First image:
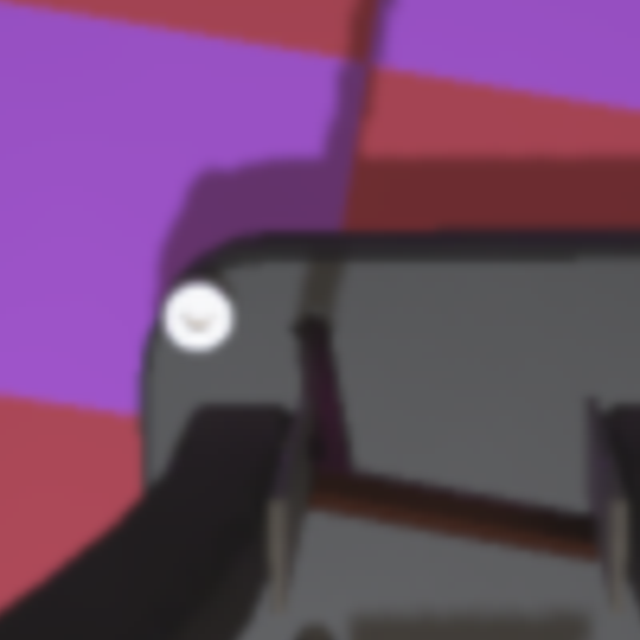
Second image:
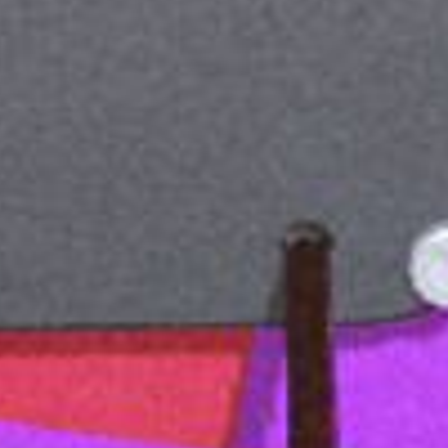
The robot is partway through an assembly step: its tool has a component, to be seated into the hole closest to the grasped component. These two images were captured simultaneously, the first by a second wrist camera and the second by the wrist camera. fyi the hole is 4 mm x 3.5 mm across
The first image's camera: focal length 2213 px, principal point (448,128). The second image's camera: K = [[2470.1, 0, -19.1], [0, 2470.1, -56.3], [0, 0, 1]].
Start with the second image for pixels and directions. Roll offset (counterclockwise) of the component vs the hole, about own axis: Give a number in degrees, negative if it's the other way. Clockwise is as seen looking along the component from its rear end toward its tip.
-12

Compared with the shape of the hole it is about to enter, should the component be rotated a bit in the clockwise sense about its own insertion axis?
No

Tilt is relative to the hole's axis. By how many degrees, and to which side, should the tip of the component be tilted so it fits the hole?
3° to the left

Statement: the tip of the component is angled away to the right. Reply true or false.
true
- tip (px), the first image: (313,330)
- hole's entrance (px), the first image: (312,327)
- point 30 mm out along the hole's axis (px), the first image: (301,410)
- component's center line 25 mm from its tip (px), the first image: (322,399)
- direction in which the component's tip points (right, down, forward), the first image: [-0.09, -0.11, 0.99]
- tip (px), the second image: (307,256)
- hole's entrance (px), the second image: (306,244)
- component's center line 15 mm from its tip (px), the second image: (310,355)
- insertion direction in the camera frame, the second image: [0.06, -0.29, 0.96]
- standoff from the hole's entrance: 0.18 cm
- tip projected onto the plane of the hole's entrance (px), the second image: (305,245)
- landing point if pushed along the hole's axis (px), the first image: (313,326)
